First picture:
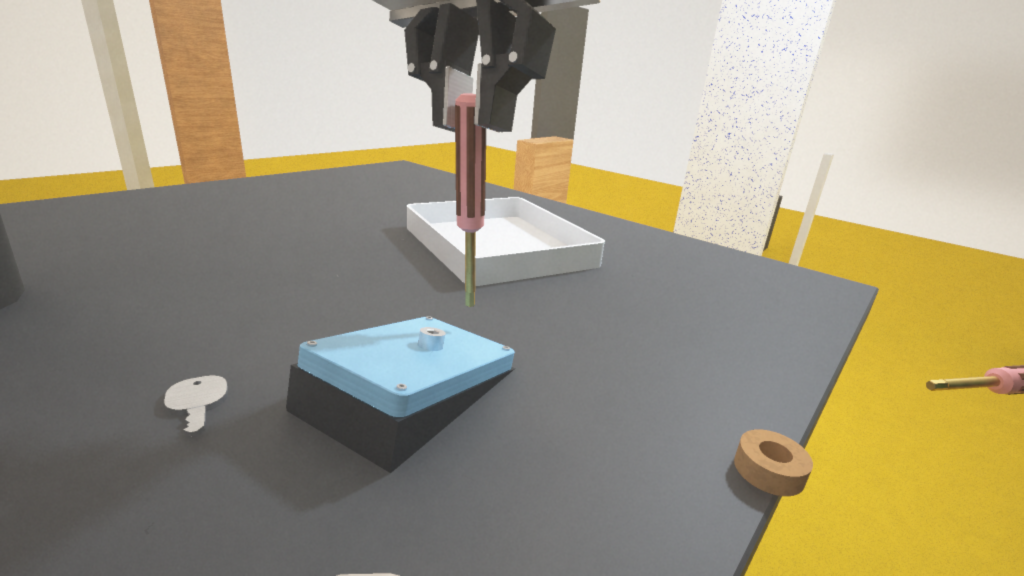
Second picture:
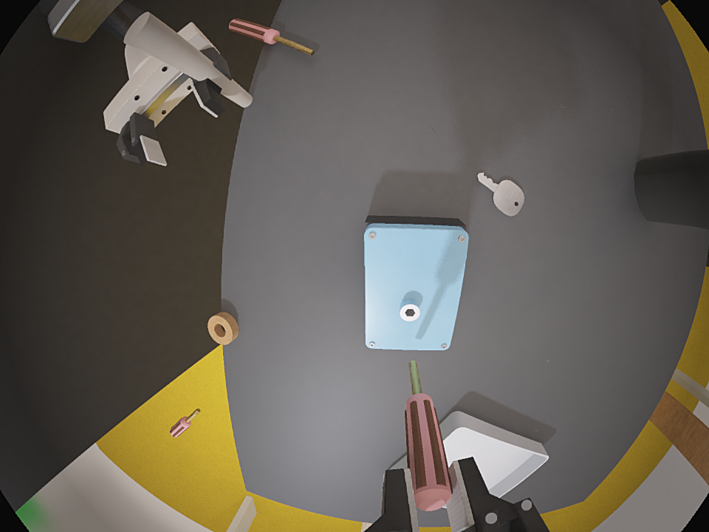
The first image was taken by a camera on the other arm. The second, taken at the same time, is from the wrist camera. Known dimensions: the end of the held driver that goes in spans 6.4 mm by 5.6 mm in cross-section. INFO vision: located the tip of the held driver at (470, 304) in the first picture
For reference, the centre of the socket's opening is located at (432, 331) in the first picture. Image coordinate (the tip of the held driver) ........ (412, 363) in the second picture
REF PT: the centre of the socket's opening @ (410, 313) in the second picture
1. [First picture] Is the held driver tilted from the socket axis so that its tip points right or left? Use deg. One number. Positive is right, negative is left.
10
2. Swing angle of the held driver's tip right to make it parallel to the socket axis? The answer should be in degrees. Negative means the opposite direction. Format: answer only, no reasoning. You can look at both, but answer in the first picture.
-10
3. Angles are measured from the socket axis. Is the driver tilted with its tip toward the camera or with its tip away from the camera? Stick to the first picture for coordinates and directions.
It's tilted 14° with its tip away from the camera.
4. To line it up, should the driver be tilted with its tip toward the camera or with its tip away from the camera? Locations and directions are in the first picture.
Tilt it 14° with its tip toward the camera.
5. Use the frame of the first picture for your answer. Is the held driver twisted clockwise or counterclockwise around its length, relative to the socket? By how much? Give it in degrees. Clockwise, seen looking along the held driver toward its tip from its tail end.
Unclear from this view: somewhere between 16° clockwise and 15° counterclockwise. I'd look again from closer, or from another side.
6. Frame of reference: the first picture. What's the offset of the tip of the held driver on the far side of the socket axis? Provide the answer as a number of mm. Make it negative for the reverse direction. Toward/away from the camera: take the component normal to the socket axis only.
37
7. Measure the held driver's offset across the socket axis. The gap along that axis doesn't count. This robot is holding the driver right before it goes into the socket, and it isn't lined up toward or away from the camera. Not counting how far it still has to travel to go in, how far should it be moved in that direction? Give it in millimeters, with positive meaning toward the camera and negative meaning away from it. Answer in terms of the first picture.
+37 mm
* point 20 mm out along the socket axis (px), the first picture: (438, 297)
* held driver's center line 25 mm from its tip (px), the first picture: (470, 268)
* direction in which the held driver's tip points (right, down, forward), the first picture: [-0.04, 0.90, 0.44]
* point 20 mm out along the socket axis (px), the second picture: (411, 330)
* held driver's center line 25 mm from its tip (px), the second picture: (415, 380)
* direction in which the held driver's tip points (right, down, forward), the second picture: [0.12, -0.14, 0.98]
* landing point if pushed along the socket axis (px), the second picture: (412, 355)
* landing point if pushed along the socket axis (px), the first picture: (467, 318)
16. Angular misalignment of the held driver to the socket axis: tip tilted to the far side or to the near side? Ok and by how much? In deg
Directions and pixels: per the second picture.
16° to the far side
